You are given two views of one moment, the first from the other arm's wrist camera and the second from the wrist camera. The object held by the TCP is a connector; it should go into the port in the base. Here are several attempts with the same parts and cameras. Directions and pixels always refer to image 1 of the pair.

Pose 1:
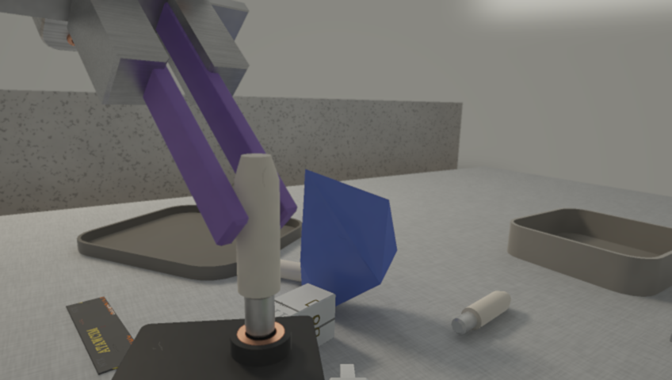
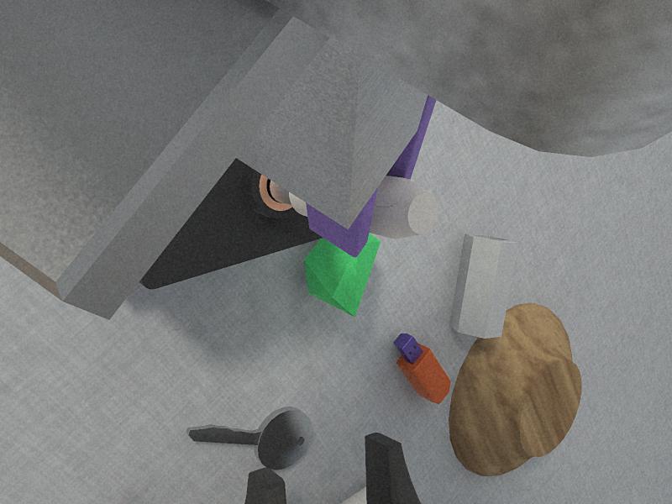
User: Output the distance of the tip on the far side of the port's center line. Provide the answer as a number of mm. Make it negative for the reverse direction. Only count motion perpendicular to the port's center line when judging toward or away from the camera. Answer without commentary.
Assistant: 0
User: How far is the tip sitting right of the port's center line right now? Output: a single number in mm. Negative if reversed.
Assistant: 0
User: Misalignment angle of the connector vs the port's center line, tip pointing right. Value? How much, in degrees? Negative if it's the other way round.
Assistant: 0
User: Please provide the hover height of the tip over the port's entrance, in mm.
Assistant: 0

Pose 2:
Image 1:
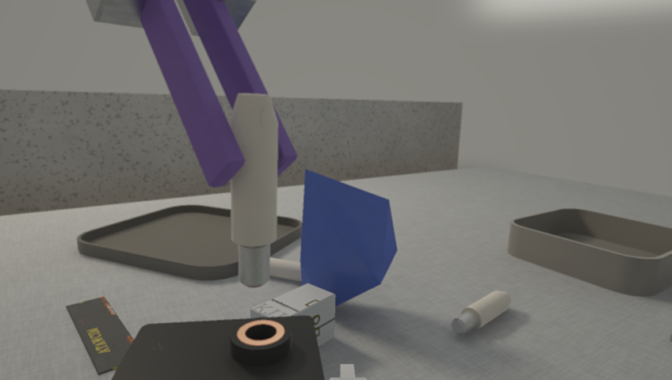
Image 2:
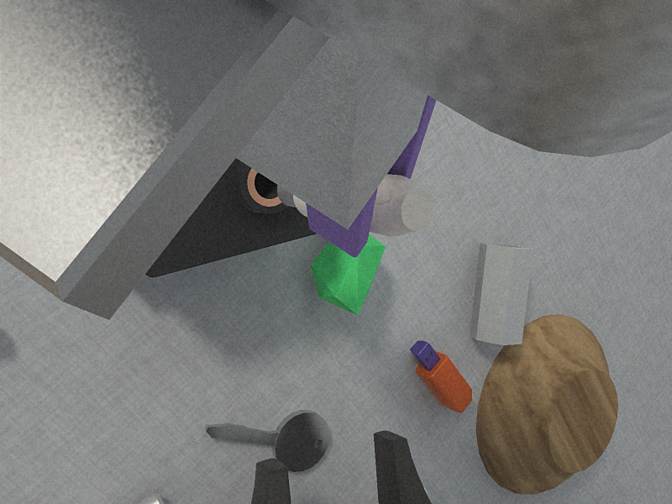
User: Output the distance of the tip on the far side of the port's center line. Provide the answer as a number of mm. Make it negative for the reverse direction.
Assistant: -1
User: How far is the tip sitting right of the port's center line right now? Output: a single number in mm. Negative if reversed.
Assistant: -2
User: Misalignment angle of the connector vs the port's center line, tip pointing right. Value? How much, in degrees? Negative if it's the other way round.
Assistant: -1
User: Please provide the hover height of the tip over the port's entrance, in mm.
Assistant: 17

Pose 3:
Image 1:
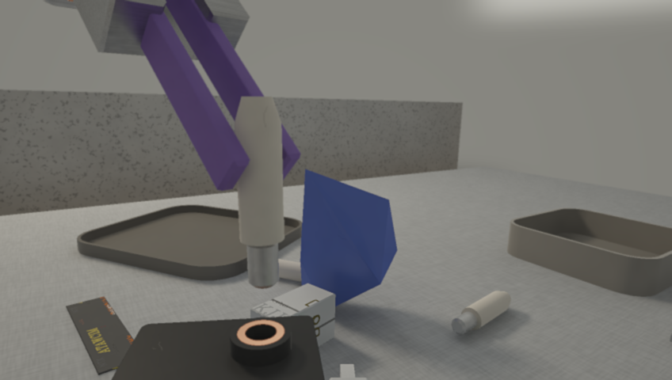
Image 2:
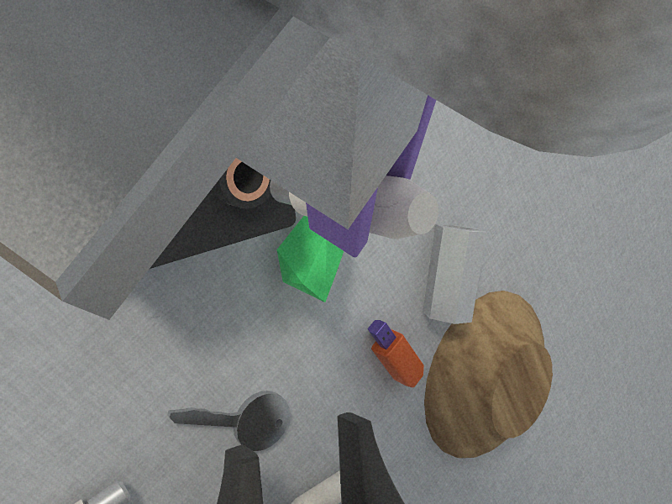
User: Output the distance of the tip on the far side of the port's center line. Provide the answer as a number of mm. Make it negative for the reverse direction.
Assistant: -1
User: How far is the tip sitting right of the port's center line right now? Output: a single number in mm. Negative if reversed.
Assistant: +1
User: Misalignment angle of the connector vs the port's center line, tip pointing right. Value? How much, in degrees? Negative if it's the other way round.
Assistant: +1
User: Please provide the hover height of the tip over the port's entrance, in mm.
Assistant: 16
